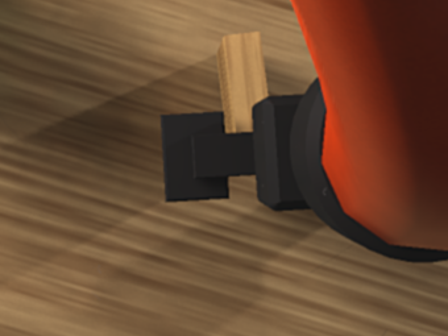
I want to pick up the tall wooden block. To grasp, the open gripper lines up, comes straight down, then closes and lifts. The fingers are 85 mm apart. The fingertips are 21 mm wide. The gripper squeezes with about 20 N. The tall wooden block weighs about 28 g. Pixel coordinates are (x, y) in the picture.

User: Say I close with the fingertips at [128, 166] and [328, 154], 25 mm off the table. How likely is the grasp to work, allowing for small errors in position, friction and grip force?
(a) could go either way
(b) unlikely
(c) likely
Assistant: c
